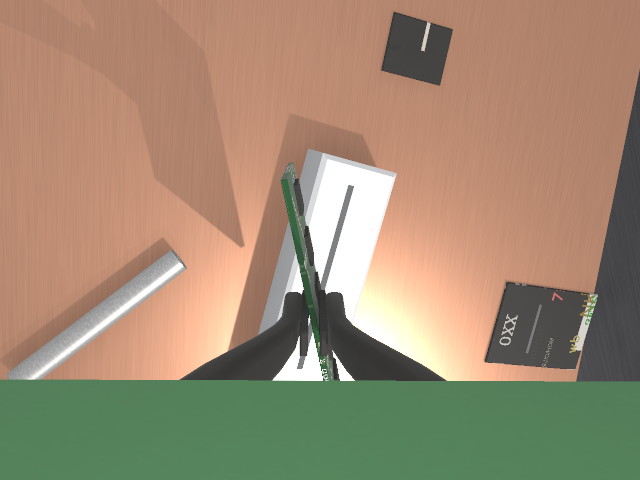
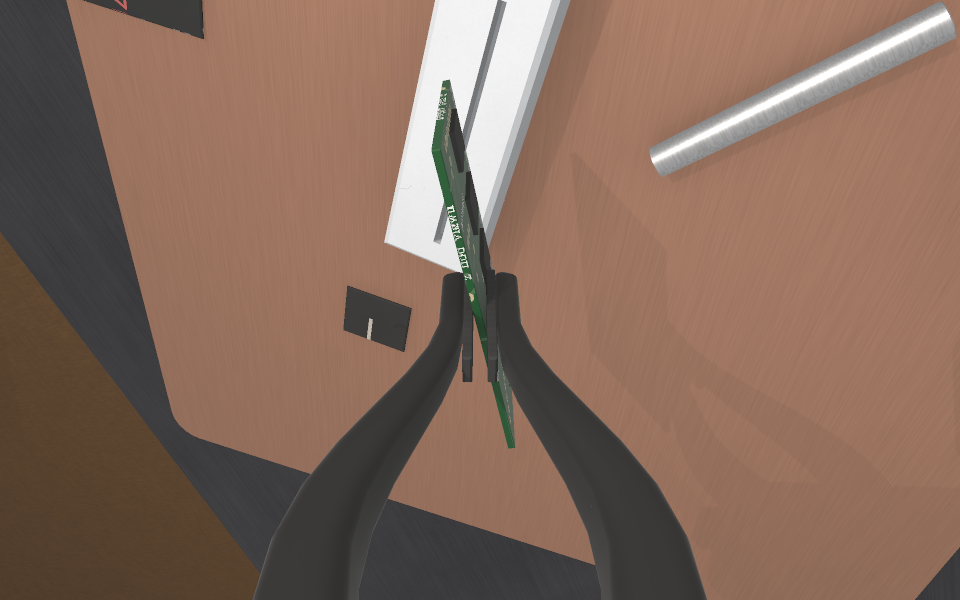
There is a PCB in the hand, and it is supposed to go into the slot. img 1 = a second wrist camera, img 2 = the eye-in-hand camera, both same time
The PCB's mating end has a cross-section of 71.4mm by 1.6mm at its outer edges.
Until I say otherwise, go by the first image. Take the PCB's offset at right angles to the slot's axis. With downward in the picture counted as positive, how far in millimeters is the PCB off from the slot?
-11.4 mm

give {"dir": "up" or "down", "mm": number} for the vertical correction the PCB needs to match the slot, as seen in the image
{"dir": "down", "mm": 11.4}

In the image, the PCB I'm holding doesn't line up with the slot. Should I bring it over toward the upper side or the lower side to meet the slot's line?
lower

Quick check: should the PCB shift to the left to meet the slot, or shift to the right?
It should shift to the right.

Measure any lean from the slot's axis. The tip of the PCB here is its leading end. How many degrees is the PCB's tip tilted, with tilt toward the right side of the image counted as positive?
17°

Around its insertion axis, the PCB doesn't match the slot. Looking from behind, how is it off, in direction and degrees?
Counter-clockwise by 27°

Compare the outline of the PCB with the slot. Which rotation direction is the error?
Counterclockwise

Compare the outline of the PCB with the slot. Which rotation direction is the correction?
Clockwise

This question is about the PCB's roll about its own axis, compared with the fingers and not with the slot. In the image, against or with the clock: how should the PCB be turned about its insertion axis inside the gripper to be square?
with the clock

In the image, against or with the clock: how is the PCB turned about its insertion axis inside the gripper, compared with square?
against the clock

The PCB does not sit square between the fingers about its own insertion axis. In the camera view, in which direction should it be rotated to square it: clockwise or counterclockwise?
Clockwise
